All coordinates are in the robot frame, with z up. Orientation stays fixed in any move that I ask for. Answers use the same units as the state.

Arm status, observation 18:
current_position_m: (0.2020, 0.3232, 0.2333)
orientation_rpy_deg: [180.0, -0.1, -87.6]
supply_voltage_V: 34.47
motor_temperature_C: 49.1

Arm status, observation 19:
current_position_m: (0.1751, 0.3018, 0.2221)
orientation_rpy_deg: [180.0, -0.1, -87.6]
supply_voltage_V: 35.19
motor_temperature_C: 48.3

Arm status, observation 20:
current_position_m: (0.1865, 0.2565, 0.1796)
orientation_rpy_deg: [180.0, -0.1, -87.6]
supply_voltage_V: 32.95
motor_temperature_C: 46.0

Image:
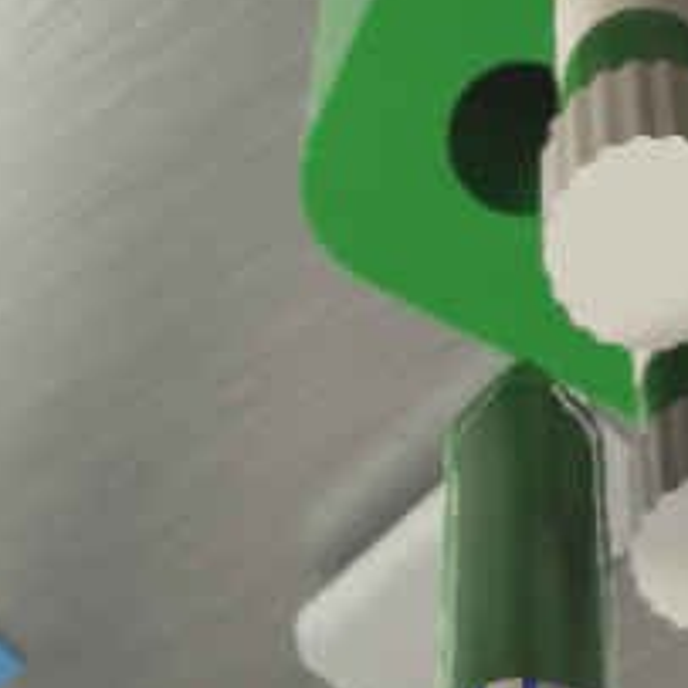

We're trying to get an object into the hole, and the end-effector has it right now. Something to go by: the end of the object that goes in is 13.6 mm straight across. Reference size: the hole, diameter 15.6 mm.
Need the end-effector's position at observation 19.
(0.1751, 0.3018, 0.2221)
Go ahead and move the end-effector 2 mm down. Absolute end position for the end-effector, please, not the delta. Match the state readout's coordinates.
(0.1865, 0.2565, 0.1776)
